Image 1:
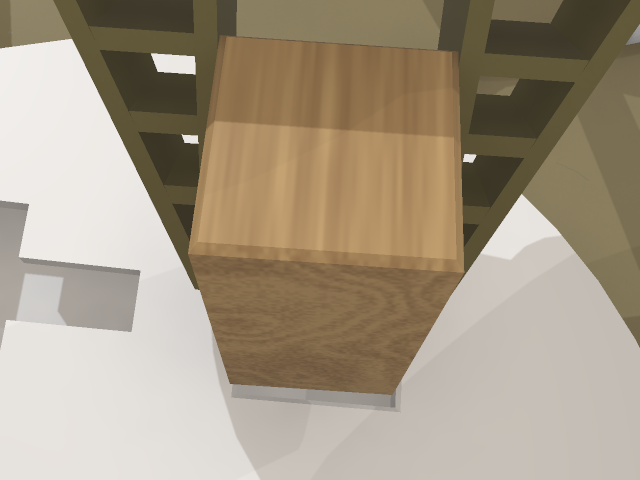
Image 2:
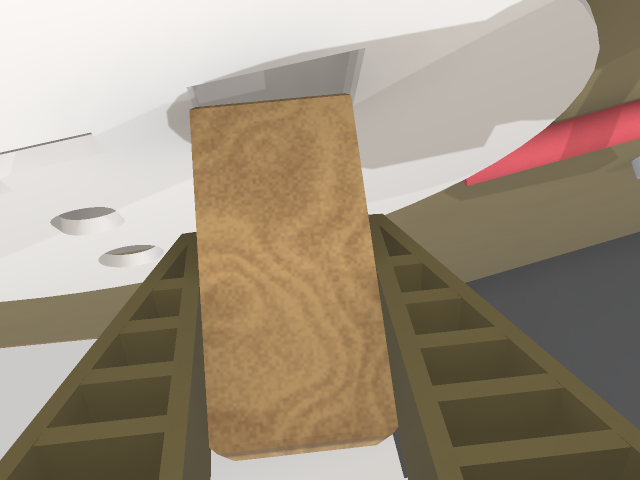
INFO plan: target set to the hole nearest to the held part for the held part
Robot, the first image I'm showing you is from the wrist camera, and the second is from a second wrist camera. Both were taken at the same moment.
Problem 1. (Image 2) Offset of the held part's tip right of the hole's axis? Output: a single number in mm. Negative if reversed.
-3

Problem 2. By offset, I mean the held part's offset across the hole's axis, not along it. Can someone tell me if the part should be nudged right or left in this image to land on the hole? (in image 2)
It should be nudged right.

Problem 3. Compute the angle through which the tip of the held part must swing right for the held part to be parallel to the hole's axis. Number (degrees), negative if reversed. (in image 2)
-7

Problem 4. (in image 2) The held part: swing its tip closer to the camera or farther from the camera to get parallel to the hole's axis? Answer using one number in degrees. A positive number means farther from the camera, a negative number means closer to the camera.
-9

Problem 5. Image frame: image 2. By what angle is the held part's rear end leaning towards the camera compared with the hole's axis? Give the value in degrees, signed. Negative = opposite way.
9
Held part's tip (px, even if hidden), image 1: [315, 313]
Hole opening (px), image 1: [323, 320]
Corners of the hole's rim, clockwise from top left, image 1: [252, 235], [402, 253], [396, 407], [236, 393]
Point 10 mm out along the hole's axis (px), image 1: [330, 312]
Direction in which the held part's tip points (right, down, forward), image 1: [-0.03, 0.41, 0.91]
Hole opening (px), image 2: [278, 102]
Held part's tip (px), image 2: [273, 134]
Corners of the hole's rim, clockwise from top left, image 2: [191, 88], [360, 50], [347, 114], [210, 145]
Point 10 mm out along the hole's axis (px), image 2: [288, 141]
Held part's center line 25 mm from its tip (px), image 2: [283, 233]
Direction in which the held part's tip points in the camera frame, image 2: [-0.11, -0.94, 0.32]
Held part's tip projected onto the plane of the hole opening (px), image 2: [266, 105]
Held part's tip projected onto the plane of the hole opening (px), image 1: [310, 319]

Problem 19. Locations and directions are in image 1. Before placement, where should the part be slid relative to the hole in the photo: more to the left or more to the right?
It should be slid more to the right.

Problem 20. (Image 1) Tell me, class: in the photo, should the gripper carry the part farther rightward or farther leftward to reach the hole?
It should carry it farther rightward.

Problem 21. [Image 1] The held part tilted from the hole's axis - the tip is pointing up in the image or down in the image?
Down

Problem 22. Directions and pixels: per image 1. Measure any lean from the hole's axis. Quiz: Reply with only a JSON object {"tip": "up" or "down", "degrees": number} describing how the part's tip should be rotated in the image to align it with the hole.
{"tip": "up", "degrees": 9}
